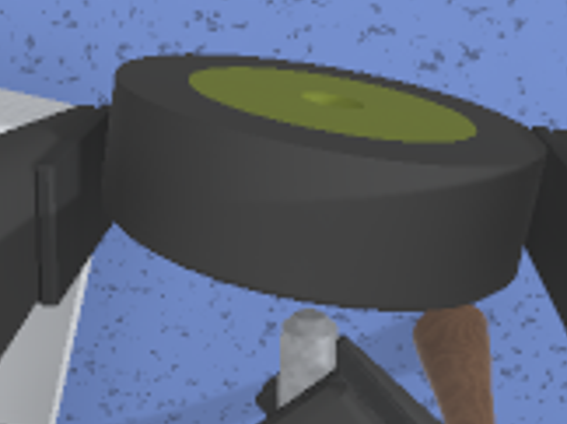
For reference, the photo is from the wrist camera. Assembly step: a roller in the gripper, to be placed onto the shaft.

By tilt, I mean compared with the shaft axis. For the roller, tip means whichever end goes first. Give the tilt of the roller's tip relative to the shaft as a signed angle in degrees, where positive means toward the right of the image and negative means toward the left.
-7.7°

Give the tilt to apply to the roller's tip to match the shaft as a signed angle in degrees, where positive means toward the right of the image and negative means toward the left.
+7.7°

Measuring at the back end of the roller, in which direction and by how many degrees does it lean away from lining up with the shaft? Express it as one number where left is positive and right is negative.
-7.7°

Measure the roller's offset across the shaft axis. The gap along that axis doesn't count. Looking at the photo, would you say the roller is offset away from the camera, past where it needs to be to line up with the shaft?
No

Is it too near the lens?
Yes

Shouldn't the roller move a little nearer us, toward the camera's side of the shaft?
No
